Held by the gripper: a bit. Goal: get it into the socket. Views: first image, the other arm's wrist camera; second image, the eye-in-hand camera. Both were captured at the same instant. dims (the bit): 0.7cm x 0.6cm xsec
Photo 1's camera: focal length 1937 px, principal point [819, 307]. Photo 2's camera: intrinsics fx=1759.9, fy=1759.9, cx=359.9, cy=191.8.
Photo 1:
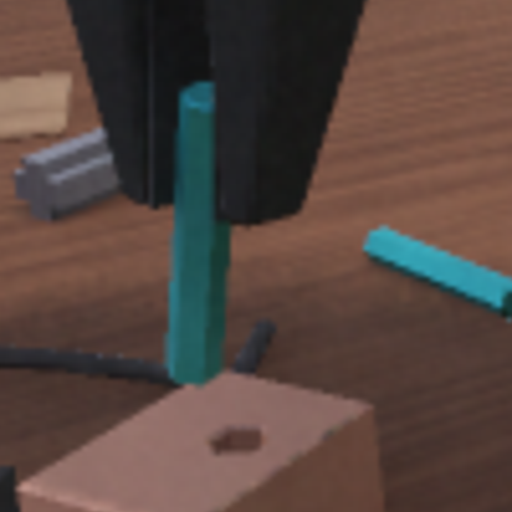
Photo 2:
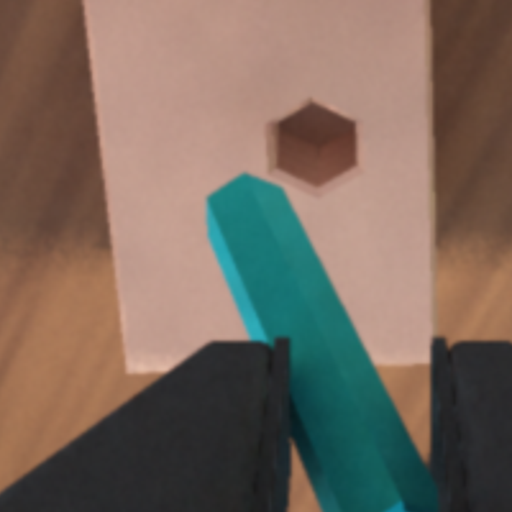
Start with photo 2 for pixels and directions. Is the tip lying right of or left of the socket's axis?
left
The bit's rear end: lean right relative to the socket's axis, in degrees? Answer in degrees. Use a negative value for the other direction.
16
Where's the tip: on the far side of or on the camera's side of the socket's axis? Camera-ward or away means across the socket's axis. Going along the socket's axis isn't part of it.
far side
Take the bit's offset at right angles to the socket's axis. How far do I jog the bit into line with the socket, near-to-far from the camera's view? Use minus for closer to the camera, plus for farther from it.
-2 mm
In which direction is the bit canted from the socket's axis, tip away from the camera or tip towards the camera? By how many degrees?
towards, 1°
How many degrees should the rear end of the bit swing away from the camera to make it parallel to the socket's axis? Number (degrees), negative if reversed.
-1
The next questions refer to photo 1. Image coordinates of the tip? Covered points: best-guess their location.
[193, 372]
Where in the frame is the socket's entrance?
[239, 438]
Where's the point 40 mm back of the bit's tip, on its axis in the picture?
[210, 103]
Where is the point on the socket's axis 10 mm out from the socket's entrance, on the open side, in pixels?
[229, 369]
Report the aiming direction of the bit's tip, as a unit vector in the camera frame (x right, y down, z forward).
[-0.22, 0.81, 0.55]
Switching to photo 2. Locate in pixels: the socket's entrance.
[315, 148]
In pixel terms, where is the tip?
[243, 209]
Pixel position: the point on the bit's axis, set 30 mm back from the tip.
[349, 437]
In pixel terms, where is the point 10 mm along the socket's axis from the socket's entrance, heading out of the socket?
[312, 204]
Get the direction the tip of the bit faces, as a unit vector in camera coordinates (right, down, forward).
[-0.28, -0.47, 0.84]
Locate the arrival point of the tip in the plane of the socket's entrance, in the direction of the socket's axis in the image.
[250, 159]
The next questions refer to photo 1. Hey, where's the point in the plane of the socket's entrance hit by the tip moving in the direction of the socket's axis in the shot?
[202, 433]
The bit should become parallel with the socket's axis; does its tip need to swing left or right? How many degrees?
right, 9°
